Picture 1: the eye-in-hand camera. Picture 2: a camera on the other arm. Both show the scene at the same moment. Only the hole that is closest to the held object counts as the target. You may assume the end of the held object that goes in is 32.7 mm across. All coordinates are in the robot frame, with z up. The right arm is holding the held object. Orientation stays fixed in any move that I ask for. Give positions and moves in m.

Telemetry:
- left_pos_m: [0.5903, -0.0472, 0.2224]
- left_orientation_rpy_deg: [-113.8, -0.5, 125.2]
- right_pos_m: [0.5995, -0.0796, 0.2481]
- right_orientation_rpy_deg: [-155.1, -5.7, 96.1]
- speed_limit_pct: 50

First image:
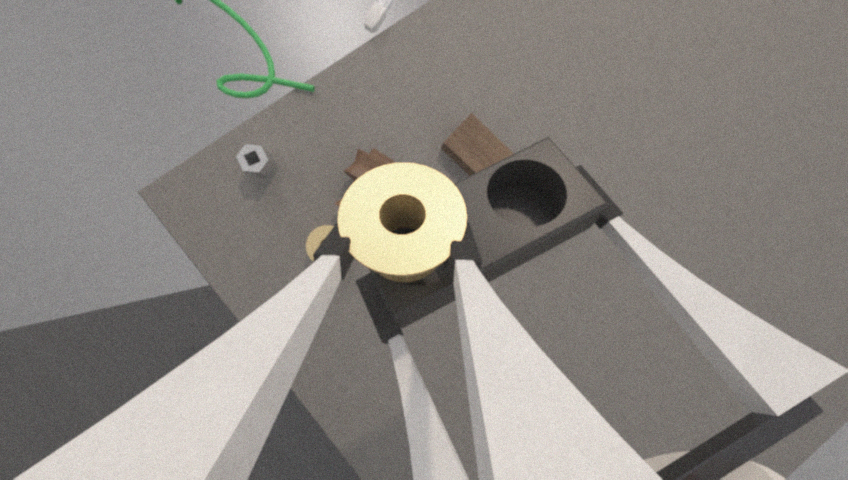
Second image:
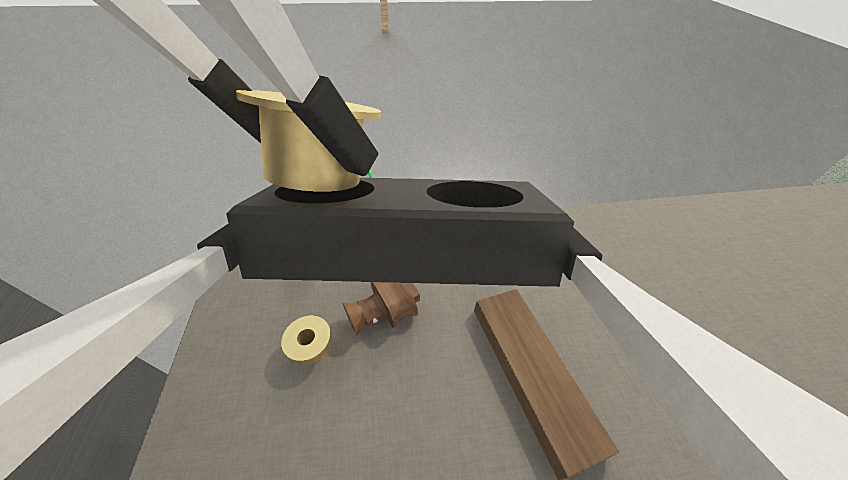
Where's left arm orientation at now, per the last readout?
[-113.8, -0.5, 125.2]
